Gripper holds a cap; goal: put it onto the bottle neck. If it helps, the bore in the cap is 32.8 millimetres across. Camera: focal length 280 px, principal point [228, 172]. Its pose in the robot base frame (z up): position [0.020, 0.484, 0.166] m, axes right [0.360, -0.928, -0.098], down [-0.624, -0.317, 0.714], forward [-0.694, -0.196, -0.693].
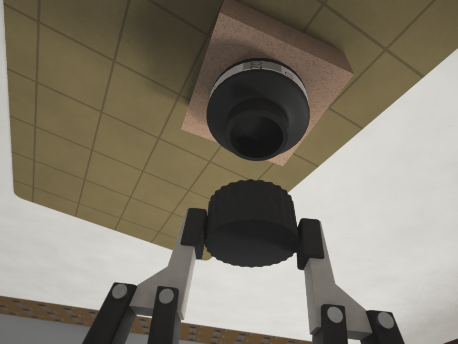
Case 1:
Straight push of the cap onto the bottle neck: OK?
No. Tilt the cap's rear end 4 deg left, pivoting on its leading end. Move the cap 1 mm right and 12 mm towards the camera. Then push it straight on.

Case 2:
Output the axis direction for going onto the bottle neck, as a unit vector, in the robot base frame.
[0.00, 0.00, -1.00]

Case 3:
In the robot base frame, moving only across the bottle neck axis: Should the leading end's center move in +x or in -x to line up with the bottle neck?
+x

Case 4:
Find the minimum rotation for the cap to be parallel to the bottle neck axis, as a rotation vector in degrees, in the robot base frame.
[-4, -1, 0]

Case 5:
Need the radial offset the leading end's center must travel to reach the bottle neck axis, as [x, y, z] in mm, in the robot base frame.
[11.2, 3.7, 0.0]

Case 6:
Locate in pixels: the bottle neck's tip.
[256, 138]

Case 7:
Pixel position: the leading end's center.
[250, 207]

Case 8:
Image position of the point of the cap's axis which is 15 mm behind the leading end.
[251, 237]

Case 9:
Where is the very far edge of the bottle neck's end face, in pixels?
[254, 160]

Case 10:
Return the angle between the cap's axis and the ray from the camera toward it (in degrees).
53 deg

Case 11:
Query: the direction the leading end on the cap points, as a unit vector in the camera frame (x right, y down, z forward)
[0.03, -0.72, 0.69]

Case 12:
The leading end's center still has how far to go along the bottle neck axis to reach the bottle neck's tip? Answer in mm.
34 mm

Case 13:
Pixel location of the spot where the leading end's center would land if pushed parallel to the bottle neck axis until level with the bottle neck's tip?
[253, 155]

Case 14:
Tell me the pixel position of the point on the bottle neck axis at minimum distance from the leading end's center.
[253, 190]
